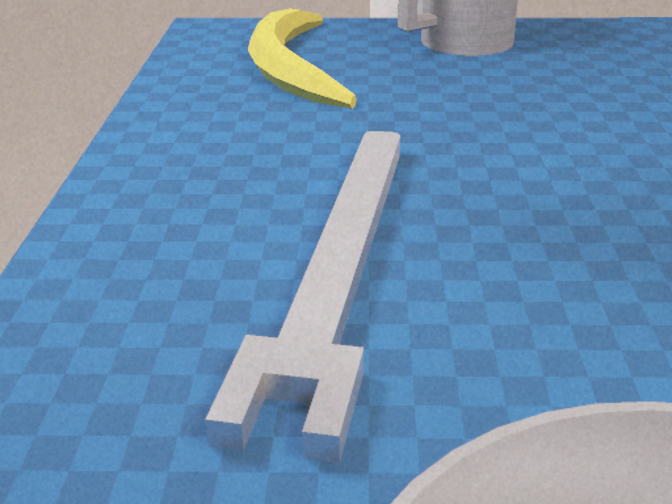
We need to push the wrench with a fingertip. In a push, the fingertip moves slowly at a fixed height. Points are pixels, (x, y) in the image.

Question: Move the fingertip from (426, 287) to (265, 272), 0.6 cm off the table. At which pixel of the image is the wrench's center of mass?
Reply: (338, 264)

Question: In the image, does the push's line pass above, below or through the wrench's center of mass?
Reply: Below it

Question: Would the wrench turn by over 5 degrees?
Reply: Yes
